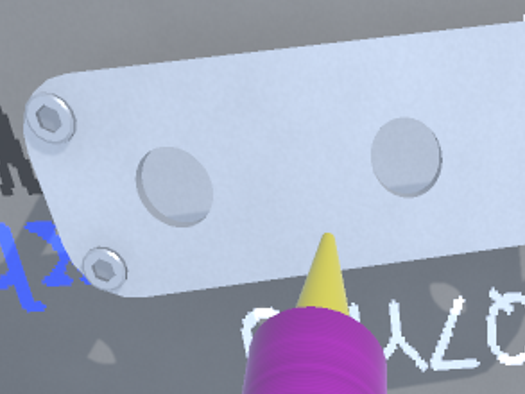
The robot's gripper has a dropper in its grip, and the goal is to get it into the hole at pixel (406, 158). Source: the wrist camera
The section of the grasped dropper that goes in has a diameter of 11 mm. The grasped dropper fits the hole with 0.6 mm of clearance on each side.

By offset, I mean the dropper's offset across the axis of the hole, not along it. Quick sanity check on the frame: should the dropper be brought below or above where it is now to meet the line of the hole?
Above
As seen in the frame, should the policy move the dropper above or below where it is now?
Above
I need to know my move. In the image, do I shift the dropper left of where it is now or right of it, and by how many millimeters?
Right of it, 14.3 mm
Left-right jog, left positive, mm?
-14.3 mm
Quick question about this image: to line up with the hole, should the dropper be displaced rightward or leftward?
It should be displaced rightward.
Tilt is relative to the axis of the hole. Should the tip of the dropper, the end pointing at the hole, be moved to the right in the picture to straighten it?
No
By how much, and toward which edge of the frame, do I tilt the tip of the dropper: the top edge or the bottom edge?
19° toward the bottom edge
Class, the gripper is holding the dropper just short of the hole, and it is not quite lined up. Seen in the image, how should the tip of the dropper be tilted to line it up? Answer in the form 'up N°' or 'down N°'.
down 19°
